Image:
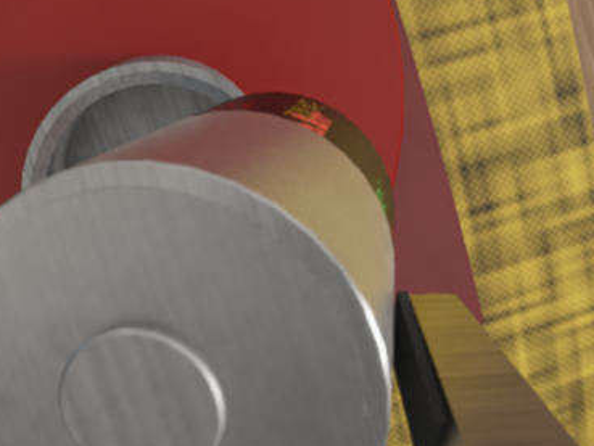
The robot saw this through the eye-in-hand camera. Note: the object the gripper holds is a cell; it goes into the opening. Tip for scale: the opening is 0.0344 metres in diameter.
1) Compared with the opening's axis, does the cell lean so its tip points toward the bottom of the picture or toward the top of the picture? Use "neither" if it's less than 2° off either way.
neither
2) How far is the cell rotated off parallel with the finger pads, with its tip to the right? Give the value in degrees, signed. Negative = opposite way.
14
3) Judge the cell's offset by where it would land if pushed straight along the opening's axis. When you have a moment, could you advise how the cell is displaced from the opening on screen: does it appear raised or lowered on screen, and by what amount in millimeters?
Raised, 1 mm
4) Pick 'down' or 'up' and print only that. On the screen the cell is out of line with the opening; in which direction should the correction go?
down
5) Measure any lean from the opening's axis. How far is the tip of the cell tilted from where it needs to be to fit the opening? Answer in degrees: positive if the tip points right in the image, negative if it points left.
+14°
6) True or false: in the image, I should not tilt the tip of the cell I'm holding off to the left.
False
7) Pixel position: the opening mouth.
[155, 197]
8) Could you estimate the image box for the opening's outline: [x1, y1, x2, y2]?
[43, 84, 267, 304]
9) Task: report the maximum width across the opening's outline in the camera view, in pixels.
224
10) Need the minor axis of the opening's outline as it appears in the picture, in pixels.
218
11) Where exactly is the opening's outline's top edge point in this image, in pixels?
[154, 84]
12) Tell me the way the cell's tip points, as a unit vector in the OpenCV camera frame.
[0.25, -0.16, 0.96]
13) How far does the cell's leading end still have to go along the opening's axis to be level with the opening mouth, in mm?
Can't tell exactly when looking along the axis: about 2 to 16 mm. A side view would settle it.
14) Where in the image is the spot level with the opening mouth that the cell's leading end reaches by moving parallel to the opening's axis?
[264, 193]
